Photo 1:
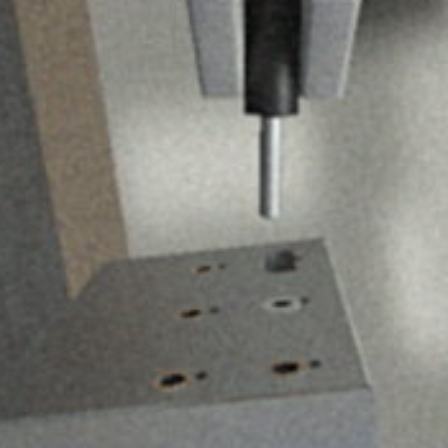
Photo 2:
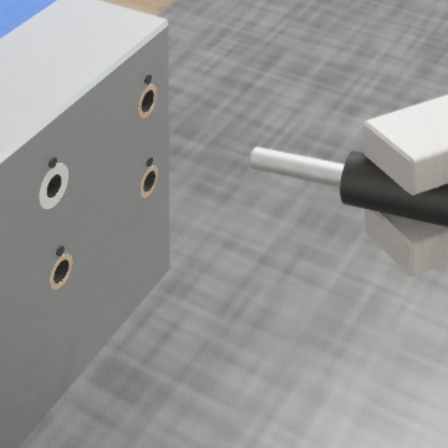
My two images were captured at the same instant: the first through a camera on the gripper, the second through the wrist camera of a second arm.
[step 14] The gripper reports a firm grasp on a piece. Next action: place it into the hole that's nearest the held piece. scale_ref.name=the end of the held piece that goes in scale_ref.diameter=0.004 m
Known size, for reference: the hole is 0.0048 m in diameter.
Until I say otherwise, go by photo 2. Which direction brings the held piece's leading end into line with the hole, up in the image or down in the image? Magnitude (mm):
up, 3.7 mm
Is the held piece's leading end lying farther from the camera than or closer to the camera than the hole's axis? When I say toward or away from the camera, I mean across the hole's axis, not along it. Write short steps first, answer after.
Photo 2: tip at (252, 157), hole at (147, 101)
Photo 1: tip at (270, 217), hole at (285, 368)
Let g be the gap along the axis, d the offset away from photo 2's camera, and s the offset downward in photo 2
s ≈ 3.7 mm
In photo 2 it looks 21.1 mm out along the axis: 0.89 g + 0.45 d = 21.1
In photo 1 it looks 25.9 mm out along the axis: 0.89 g - 0.34 d + 0.29 s = 25.9
Solving: g = 26.1 mm, d = -4.7 mm
Answer: closer
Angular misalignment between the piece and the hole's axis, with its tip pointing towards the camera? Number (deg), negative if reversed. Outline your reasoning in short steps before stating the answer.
If it were straight, the piece would be seen about 70° from end-on
It's seen about 68° from end-on
Its tail end leans 70 - 68 = 2° closer to the camera, so its tip points farther from the camera
Answer: -2
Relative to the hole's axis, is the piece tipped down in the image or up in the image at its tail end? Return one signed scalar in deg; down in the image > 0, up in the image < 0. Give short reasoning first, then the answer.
Tip at (252, 157)
30 mm back along its center line: (419, 191)
If it were straight, that would be at (415, 214)
The difference has a component of 22.5 px up in the image
At about 6.08 px/mm, that's 22.5 / 6.08 = 3.7 mm
Its tail end leans asin(3.7 / 30) = 7° that way, so its tip points down in the image
Answer: -7
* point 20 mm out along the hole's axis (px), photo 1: (273, 260)
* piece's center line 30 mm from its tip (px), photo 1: (272, 38)
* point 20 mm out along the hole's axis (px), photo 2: (238, 131)
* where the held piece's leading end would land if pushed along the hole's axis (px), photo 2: (131, 115)
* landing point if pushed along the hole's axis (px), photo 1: (285, 353)
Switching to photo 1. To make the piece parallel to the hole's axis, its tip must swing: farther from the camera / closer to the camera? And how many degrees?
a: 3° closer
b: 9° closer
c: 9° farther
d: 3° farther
a
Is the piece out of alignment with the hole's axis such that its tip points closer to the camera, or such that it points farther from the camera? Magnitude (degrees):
farther, 3°
